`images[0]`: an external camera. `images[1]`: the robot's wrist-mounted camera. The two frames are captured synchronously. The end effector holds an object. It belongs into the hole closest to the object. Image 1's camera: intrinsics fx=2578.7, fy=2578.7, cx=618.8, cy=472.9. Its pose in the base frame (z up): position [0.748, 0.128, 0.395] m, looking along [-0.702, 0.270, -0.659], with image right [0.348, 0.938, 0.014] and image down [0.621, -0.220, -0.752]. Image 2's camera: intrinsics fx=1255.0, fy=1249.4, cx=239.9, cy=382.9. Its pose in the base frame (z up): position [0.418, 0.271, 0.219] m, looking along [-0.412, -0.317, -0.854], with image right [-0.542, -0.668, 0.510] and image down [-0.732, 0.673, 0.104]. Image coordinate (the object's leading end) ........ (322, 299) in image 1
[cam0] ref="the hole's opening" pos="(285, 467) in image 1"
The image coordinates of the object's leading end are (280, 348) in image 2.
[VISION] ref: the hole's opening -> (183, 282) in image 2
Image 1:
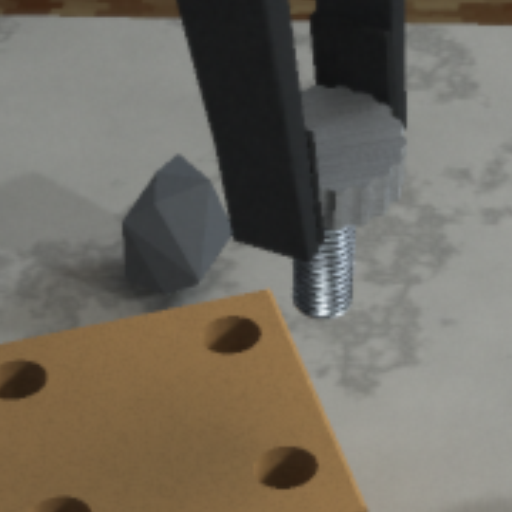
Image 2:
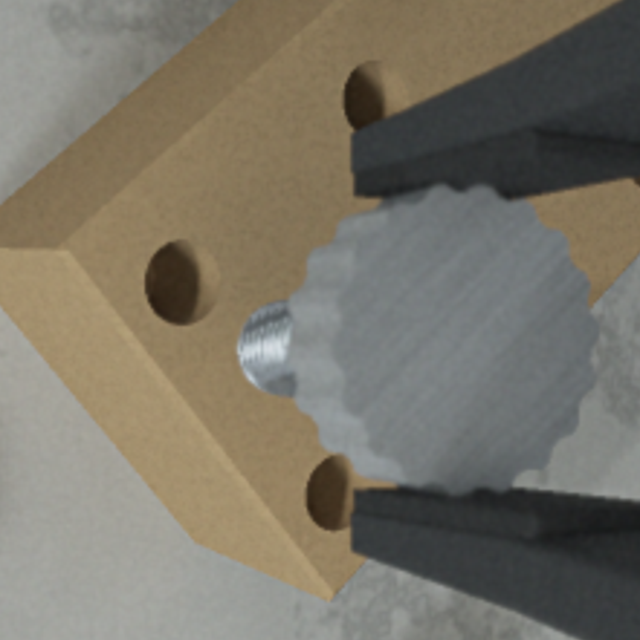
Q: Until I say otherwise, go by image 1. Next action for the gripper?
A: Swing the object's rear end 4° left and 9° away from the camera, pivoting on its leading end. Shift the object 10.1 mm left and 2.1 mm toward the camera. Then slide it straight in.

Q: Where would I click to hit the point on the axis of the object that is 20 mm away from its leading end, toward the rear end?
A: (324, 225)

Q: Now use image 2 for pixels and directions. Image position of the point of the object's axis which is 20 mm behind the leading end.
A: (356, 345)

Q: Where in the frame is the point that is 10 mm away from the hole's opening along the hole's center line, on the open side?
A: (215, 285)

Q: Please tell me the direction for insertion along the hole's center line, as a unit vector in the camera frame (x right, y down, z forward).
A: [-0.51, -0.10, 0.85]

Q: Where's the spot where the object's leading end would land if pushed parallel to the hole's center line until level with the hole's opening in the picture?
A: (136, 327)

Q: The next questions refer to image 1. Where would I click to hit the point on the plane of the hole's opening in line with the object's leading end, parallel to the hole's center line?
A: (334, 456)

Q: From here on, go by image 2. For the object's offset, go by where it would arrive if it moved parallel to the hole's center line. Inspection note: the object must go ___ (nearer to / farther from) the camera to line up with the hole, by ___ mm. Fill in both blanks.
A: Farther from, 7.1 mm

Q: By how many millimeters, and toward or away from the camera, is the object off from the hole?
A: 7.1 mm toward the camera.
